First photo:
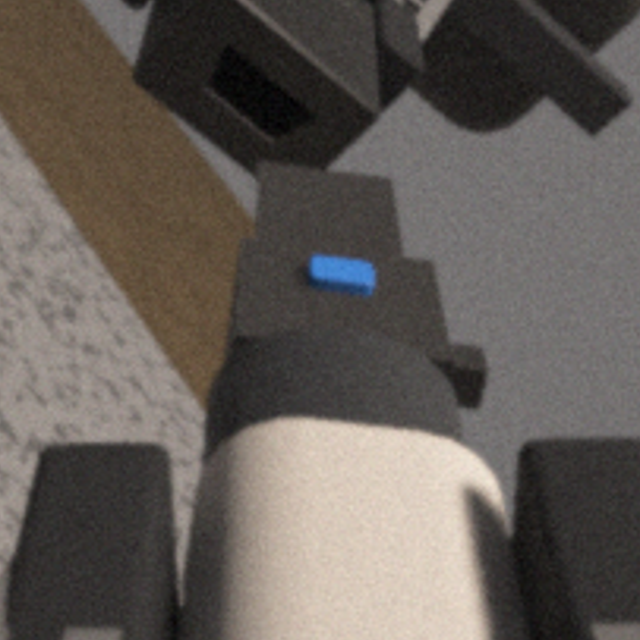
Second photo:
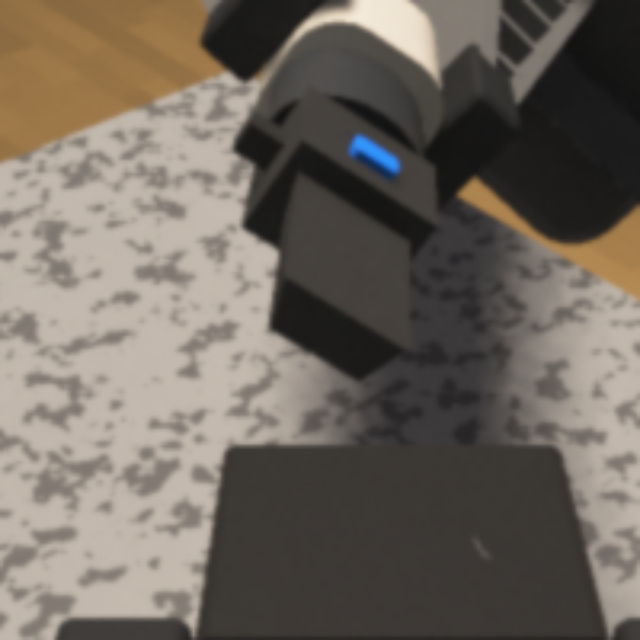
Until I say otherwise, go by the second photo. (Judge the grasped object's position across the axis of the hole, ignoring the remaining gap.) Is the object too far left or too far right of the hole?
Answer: left
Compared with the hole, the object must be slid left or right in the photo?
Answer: Right
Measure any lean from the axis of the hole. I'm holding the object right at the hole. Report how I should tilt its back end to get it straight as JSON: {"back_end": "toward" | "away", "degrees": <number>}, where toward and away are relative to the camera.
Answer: {"back_end": "away", "degrees": 4}
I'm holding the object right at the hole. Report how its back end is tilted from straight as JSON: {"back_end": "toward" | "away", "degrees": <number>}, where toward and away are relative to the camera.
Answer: {"back_end": "toward", "degrees": 4}
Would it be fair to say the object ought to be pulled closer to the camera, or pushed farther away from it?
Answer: pushed
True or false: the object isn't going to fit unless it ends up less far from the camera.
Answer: False
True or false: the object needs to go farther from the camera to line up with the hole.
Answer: True
